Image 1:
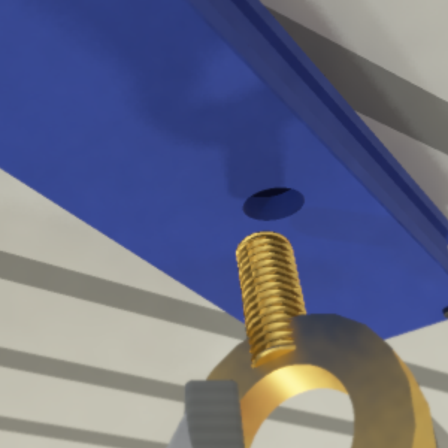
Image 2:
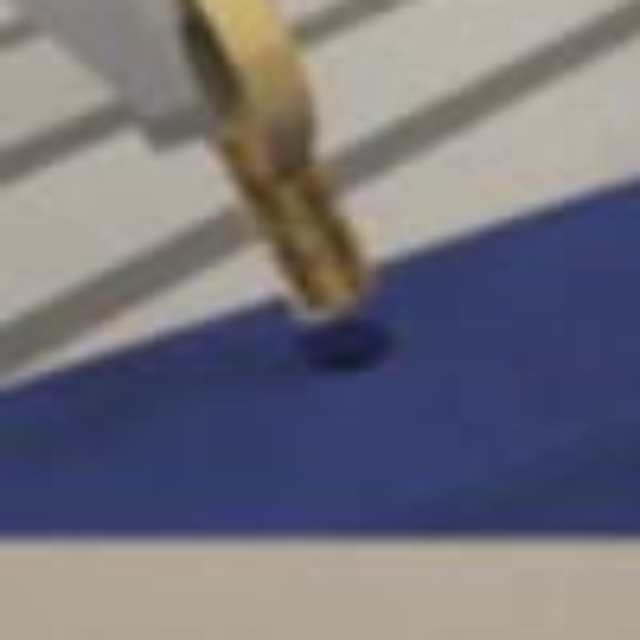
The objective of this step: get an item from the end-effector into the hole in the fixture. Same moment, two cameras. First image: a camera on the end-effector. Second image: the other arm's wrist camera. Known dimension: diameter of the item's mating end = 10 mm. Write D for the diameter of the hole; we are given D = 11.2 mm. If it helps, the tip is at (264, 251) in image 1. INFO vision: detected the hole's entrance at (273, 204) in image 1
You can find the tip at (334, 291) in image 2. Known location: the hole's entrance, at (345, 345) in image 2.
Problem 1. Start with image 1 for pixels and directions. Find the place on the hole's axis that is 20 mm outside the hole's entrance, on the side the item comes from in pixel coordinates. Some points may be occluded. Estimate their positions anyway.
(295, 312)
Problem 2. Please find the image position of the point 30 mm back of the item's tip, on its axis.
(290, 405)
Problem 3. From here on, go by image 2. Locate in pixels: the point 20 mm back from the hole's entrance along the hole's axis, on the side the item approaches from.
(330, 188)
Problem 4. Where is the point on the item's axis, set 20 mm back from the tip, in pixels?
(259, 144)
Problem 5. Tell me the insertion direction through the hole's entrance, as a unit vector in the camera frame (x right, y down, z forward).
[0.05, 0.91, 0.41]
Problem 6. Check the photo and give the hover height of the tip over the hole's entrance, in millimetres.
8.9 mm
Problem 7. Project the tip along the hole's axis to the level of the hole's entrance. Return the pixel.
(341, 360)
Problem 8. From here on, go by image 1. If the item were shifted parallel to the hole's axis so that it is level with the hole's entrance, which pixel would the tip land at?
(255, 205)
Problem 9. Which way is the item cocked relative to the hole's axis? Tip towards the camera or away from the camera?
away
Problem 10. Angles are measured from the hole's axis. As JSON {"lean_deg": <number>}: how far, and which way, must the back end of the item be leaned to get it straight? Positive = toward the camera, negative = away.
{"lean_deg": -19}
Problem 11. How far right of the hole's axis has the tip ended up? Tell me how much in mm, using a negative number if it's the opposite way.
-3.2
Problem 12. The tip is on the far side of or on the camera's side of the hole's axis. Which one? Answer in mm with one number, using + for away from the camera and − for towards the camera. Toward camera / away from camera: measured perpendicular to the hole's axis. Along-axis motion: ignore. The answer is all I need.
-0.7
